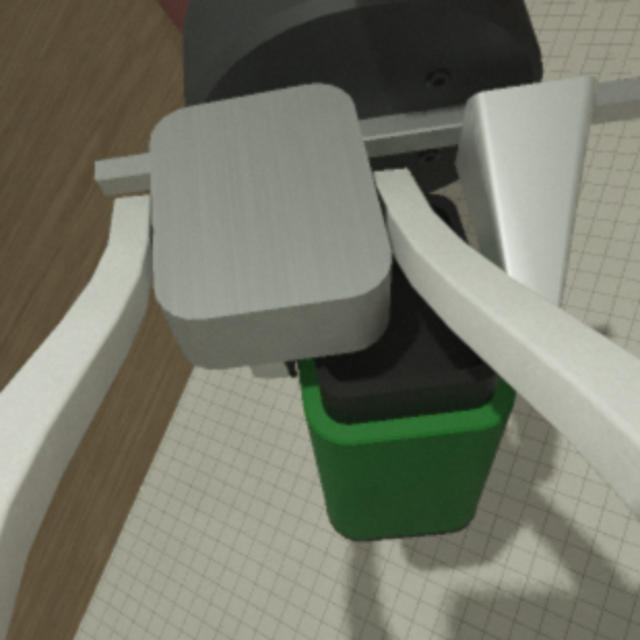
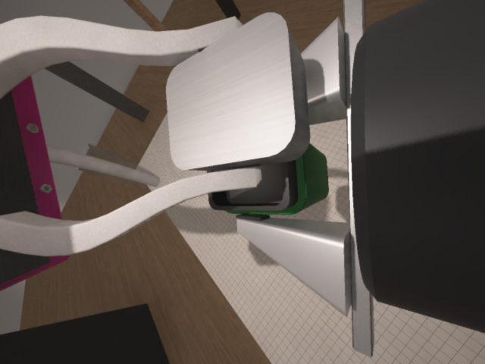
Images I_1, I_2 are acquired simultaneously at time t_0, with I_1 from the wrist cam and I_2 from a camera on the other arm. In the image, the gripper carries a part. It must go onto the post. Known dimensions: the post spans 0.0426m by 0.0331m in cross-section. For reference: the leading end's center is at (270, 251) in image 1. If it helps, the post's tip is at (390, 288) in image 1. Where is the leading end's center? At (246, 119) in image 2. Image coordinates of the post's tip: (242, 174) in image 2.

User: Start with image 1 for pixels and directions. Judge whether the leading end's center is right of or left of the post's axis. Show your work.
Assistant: Leading end at (270, 251), post at (390, 288)
Gap along the axis ≈ 7.5 mm
Pushed straight on, it lands at (275, 272)
Its miss has a component of 112.3 px left
Scale that way ≈ 5.1 px/mm
Offset = 112.3 / 5.1 = 22.0 mm
Answer: left
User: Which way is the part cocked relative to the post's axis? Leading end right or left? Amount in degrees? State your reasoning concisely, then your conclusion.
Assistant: Leading end at (270, 251)
10 mm back along its center line: (264, 221)
If it were straight, that would be at (264, 221)
The difference has a component of 0.9 px right
At about 5.4 px/mm, that's 0.9 / 5.4 = 0.2 mm
Its back end leans asin(0.2 / 10) = 1° that way, so its leading end points left
Answer: left, 1°
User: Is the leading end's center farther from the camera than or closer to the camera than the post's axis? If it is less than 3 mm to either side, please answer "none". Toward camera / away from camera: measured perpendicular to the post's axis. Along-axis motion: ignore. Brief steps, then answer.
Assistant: Image 1: leading end at (270, 251), post at (390, 288)
Image 2: leading end at (246, 119), post at (242, 174)
Let g be the gap along the axis, d the offset away from image 1's camera, and s the offset to the right in image 1
s ≈ -22.0 mm
In image 1 it looks 6.8 mm out along the axis: 0.52 g + 0.84 d + 0.12 s = 6.8
In image 2 it looks -0.2 mm out along the axis: 0.52 g - 0.85 d - 0.07 s = -0.2
Solving: g = 7.5 mm, d = 6.6 mm
Answer: farther
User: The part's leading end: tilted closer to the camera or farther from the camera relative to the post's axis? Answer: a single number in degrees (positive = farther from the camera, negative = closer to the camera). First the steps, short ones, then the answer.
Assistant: Leading end at (270, 251)
10 mm back along its center line: (264, 221)
If it were straight, that would be at (264, 221)
The difference has a component of 0.0 px farther from the camera
At about 4.29 px/mm, that's 0.0 / 4.29 = 0.0 mm
Its back end leans asin(0.0 / 10) = 0° that way
Answer: 0
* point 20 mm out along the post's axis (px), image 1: (390, 227)
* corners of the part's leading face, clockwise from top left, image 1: (170, 176), (349, 144), (397, 346), (179, 376)
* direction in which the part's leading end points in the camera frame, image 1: [0.20, 0.55, 0.81]
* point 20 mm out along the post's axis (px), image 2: (214, 172)
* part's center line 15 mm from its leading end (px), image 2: (224, 107)
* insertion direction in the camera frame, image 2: [0.53, -0.02, 0.85]
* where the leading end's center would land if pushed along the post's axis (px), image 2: (254, 124)
